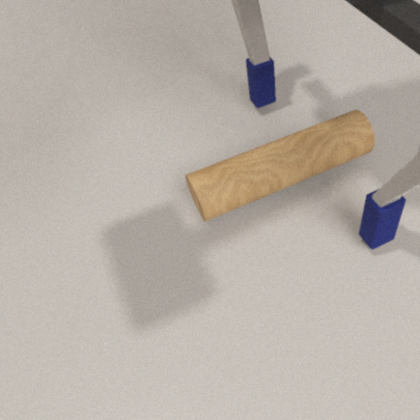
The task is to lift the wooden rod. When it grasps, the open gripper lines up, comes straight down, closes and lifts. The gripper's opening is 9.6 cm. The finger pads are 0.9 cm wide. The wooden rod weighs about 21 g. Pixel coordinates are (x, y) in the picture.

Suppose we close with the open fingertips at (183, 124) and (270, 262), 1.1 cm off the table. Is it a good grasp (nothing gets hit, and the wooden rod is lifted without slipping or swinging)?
Yes
